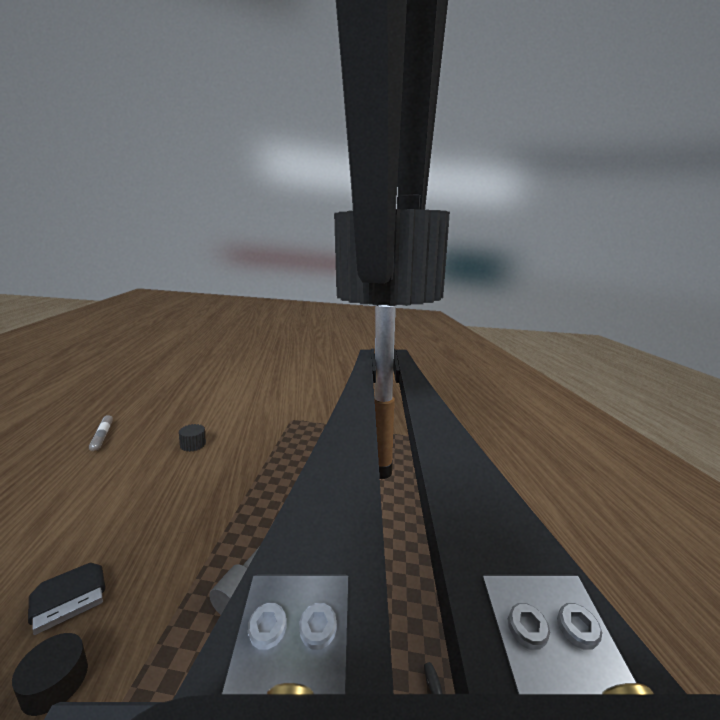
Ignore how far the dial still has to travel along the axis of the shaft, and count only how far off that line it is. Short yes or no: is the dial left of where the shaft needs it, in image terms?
No

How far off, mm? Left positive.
-1.0 mm

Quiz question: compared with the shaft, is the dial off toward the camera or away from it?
Toward it
